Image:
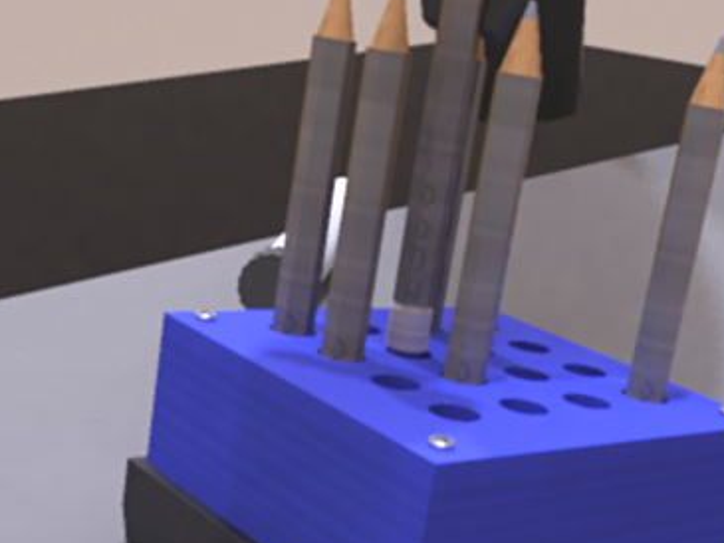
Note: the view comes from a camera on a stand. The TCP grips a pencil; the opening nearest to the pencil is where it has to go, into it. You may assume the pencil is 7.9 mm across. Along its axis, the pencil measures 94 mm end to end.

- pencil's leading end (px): x=405, y=351
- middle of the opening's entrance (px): x=409, y=352
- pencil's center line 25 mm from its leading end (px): x=427, y=219
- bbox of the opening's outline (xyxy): [386, 345, 432, 359]
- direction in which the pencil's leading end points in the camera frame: [-0.17, 0.95, 0.26]
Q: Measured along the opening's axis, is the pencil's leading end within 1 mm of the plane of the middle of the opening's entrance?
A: yes
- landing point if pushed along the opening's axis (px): x=404, y=351
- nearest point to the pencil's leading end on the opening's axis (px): x=409, y=351
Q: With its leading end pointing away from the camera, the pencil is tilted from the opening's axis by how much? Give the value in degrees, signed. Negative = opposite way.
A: 0
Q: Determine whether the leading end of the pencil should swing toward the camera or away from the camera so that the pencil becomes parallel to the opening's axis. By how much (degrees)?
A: 0°
